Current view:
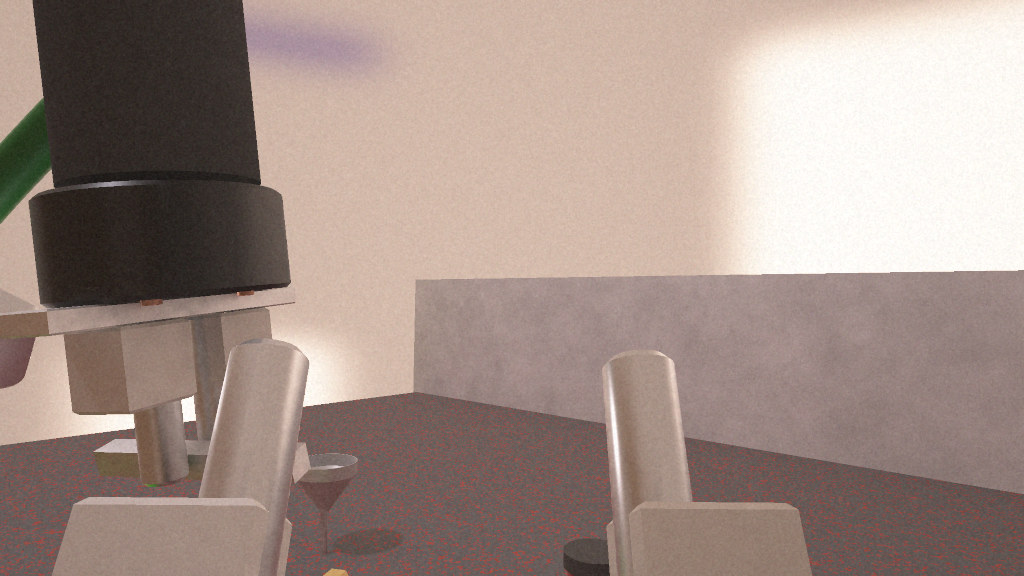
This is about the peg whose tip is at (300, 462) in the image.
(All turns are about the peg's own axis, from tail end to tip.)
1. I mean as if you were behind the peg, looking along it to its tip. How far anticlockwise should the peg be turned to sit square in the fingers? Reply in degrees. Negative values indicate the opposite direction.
11.7
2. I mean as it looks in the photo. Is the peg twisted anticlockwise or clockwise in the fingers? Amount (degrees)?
11.7 degrees anticlockwise
